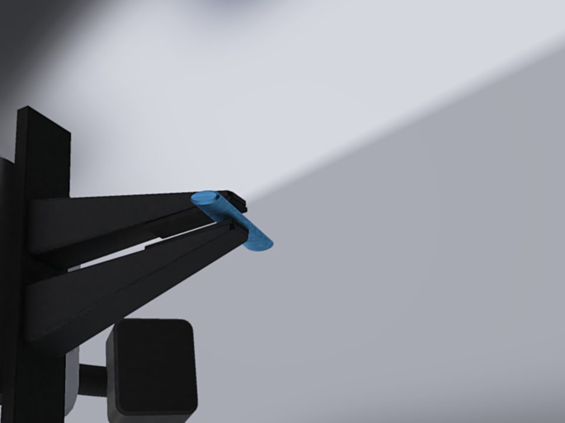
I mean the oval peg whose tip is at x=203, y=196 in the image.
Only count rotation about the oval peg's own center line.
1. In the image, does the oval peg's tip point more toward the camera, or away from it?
Toward

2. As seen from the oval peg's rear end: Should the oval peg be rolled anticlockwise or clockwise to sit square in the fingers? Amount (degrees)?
Clockwise, 15°

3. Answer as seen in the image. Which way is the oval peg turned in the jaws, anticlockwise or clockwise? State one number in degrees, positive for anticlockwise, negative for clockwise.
-15

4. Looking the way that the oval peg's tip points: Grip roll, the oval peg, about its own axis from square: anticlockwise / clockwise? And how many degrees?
Anticlockwise, 15°
